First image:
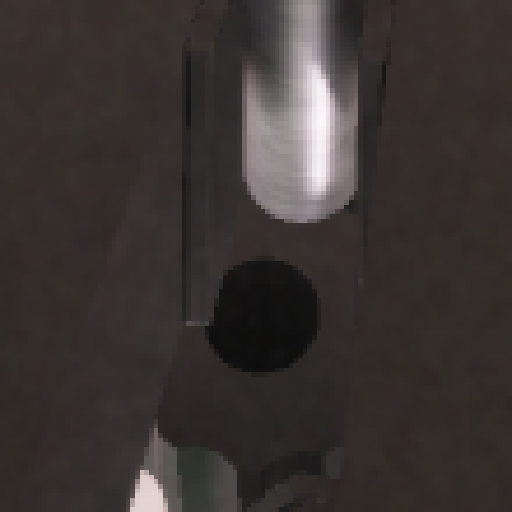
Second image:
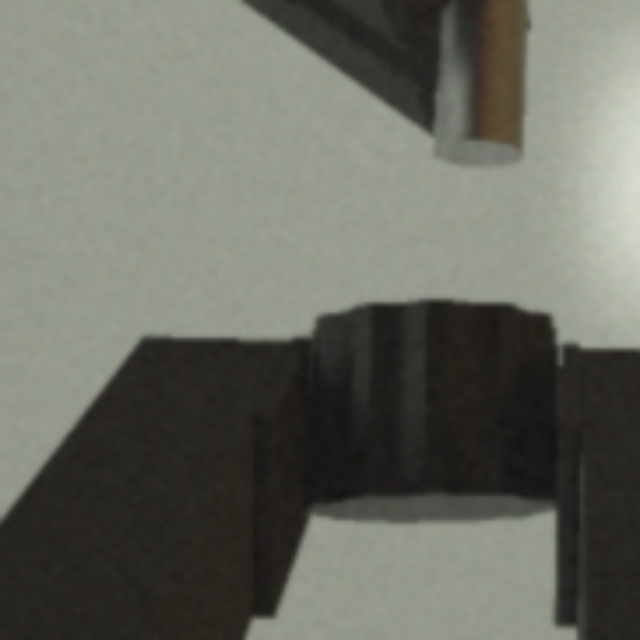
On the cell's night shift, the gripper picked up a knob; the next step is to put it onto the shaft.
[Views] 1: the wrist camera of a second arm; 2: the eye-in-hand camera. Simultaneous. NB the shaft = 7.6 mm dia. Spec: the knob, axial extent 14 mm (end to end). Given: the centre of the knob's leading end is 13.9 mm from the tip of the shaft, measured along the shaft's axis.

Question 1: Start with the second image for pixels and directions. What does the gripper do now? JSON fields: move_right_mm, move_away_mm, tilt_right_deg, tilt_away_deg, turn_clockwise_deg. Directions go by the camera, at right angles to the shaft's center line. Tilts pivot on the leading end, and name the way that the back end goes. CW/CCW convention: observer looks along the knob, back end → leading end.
{"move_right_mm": 2.8, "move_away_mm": -2.8, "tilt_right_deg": -3, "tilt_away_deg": 1, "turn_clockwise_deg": 0}
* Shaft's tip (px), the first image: (303, 167)
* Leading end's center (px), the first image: (262, 315)
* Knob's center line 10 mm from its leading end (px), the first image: (263, 374)
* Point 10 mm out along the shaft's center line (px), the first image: (300, 244)
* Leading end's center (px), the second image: (435, 326)
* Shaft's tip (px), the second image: (478, 154)
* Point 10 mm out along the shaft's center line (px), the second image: (472, 273)
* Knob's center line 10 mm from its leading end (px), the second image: (433, 454)
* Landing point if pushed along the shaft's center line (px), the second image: (444, 162)
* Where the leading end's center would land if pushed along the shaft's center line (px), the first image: (262, 211)
